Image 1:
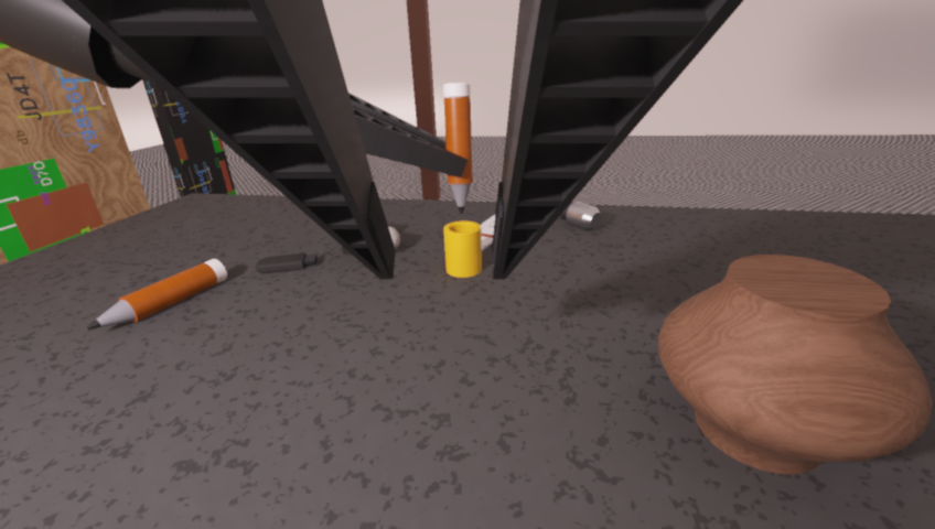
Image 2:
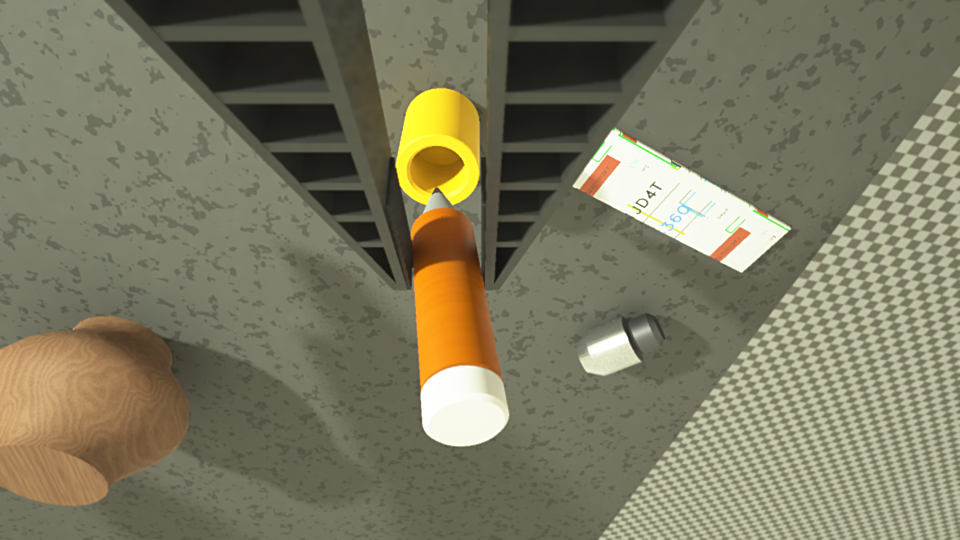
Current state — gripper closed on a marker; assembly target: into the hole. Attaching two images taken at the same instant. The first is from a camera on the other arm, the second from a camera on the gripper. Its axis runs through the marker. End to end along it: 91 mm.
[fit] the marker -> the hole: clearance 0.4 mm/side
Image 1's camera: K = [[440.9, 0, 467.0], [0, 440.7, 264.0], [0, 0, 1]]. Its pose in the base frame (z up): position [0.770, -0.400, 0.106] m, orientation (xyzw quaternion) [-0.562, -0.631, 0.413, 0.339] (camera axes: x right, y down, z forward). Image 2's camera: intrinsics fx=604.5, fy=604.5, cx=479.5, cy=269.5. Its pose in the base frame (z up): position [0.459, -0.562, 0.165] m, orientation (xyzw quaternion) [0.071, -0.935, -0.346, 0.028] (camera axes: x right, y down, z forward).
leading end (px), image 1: (461, 213)
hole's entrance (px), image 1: (462, 227)
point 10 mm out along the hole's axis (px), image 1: (461, 214)
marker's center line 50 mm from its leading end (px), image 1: (458, 145)
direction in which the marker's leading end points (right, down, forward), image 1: [0.03, 0.95, 0.32]
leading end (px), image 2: (436, 189)
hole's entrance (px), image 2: (437, 172)
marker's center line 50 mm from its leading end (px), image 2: (450, 293)
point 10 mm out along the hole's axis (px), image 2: (436, 188)
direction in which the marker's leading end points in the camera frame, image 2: [-0.12, -0.65, 0.75]
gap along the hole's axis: 10.9 mm
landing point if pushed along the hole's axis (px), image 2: (438, 172)
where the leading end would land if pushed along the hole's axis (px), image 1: (462, 227)
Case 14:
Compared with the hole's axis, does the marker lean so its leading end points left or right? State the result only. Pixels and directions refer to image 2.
left
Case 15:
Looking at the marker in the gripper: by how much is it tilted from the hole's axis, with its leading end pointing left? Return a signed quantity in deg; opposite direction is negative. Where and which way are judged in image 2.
7
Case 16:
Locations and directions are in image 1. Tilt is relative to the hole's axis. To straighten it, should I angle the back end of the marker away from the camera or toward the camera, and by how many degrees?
Toward the camera, 7 degrees
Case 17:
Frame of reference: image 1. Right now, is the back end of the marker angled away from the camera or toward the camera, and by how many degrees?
Away from the camera, 7 degrees
